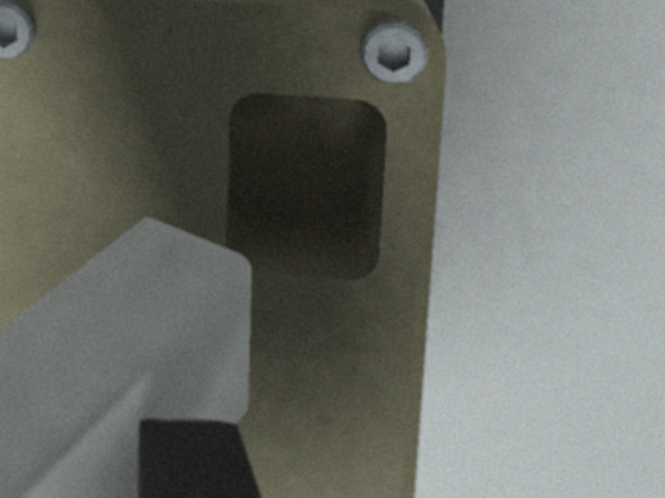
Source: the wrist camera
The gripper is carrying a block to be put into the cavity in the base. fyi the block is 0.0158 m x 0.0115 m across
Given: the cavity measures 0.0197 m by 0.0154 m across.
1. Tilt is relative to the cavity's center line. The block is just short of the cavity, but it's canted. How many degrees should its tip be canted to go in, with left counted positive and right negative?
+28°
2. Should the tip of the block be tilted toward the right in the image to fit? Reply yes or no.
no
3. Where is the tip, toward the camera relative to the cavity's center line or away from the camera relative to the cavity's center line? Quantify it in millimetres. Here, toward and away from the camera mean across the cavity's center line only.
6 mm away
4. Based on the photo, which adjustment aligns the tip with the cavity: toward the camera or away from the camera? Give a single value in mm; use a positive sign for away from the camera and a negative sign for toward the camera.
-6
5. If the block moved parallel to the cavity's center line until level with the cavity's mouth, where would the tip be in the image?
[205, 233]
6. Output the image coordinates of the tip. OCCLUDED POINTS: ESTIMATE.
[195, 311]
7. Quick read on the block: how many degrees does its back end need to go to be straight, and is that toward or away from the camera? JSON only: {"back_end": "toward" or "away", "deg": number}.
{"back_end": "toward", "deg": 2}
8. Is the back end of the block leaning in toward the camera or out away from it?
away
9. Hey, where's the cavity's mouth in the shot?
[304, 187]
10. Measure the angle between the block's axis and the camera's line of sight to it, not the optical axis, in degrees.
47
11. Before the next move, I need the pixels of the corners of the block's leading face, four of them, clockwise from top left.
[143, 211], [254, 256], [249, 415], [143, 360]
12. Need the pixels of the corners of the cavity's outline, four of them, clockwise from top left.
[229, 90], [388, 101], [377, 283], [224, 268]
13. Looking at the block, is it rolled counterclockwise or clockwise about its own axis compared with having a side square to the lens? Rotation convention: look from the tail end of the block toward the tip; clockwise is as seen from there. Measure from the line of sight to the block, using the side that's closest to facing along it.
Counterclockwise
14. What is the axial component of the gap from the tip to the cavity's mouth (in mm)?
13
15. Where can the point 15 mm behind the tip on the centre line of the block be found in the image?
[91, 413]
